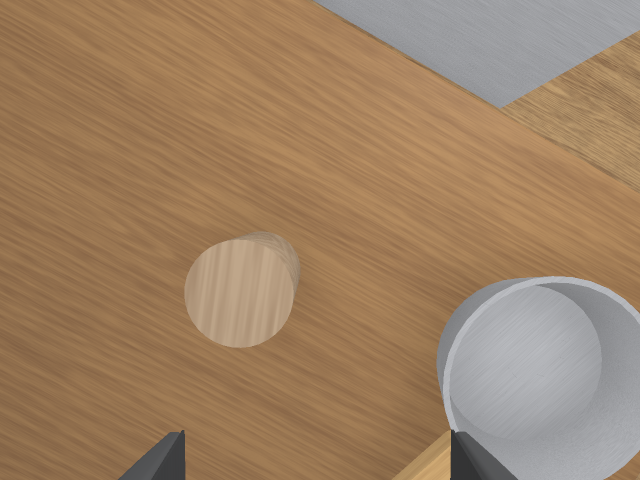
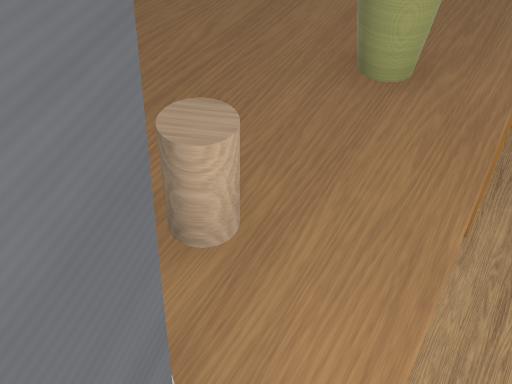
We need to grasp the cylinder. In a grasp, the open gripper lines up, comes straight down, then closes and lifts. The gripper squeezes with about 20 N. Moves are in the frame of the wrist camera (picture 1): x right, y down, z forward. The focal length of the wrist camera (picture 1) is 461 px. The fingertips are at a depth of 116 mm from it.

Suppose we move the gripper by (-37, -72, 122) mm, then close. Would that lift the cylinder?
No.
